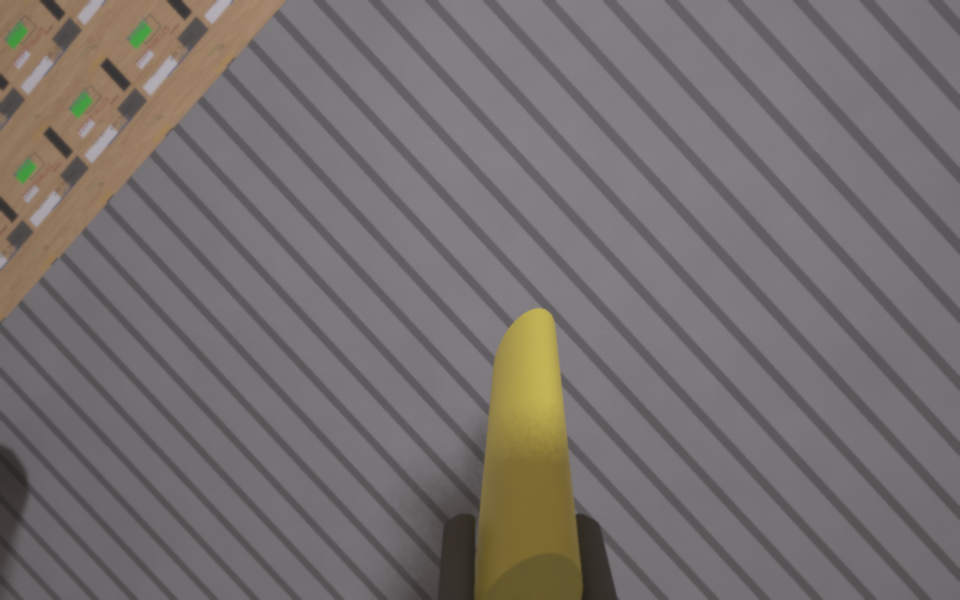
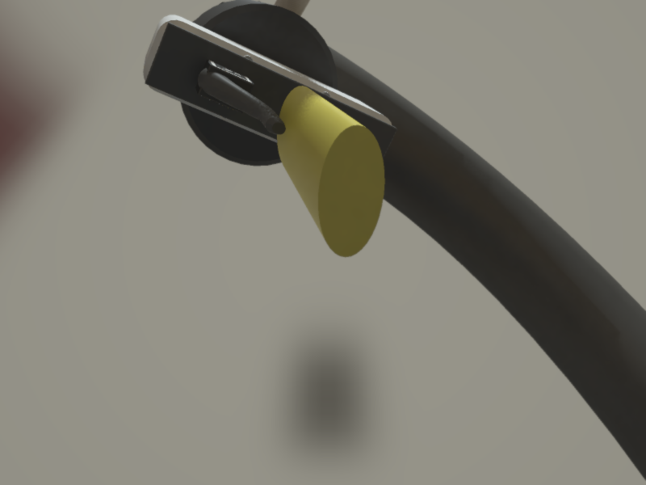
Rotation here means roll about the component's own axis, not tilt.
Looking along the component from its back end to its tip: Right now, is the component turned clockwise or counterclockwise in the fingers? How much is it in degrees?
clockwise, 20.6 degrees
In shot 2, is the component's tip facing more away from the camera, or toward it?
toward
